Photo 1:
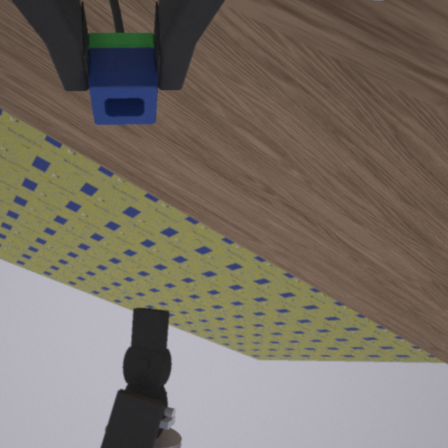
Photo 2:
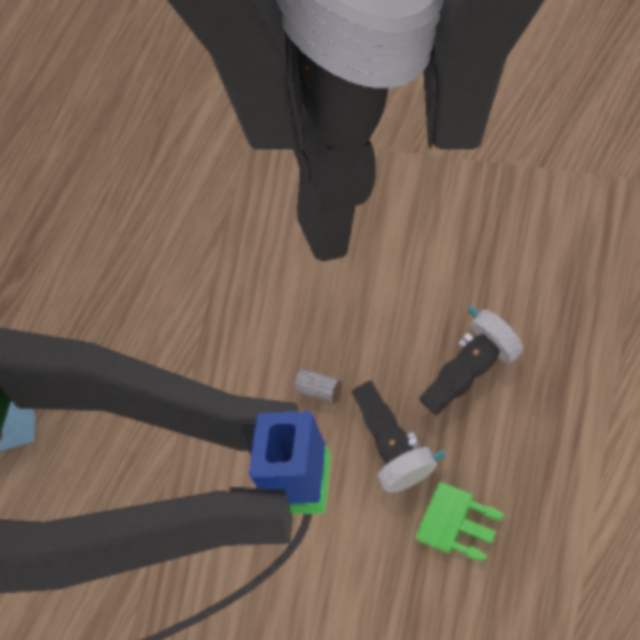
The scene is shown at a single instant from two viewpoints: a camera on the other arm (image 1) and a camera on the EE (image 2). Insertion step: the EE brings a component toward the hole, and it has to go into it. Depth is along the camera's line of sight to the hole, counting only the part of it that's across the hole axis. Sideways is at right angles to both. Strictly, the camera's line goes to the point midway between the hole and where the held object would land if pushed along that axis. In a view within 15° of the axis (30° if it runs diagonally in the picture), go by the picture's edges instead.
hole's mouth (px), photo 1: x=124, y=107
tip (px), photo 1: x=151, y=309
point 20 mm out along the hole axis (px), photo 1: x=126, y=156
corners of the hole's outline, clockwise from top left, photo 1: x=103, y=98, x=144, y=97, x=144, y=116, x=105, y=116
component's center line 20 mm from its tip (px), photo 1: x=148, y=358
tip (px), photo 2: x=321, y=235
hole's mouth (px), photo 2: x=280, y=442
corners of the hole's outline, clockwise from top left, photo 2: x=269, y=424, x=296, y=422, x=291, y=462, x=264, y=463
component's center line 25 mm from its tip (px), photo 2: x=333, y=143
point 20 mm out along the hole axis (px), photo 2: x=258, y=401
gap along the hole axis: 67.8 mm
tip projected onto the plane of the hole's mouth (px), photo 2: x=380, y=419
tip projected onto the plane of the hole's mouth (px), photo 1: x=142, y=160

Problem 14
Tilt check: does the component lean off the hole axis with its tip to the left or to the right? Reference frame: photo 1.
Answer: right

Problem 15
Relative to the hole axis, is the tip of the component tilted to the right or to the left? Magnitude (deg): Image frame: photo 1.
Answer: 6.8° right

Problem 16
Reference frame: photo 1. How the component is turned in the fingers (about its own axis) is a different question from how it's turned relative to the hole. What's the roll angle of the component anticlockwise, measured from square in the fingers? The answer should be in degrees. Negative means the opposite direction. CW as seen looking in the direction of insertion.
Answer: 20.2

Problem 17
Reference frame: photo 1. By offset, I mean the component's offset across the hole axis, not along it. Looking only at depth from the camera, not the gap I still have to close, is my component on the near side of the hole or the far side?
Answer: It's on the far side.

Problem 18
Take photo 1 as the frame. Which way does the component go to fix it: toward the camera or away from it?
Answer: Toward the camera, 30.4 mm.

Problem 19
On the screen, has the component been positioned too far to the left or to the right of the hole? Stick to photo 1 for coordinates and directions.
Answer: It has been positioned too far to the right.

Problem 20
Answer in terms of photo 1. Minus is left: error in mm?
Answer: 6.1 mm

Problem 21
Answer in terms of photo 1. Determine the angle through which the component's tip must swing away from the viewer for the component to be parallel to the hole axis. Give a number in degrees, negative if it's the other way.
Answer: 20.4

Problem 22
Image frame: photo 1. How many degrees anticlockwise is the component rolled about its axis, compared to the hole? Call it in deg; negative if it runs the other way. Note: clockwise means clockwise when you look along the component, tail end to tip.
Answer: 26.4

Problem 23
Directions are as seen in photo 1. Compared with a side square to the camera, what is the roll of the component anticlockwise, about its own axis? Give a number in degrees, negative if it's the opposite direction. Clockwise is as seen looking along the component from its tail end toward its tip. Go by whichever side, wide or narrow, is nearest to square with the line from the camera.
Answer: 24.2
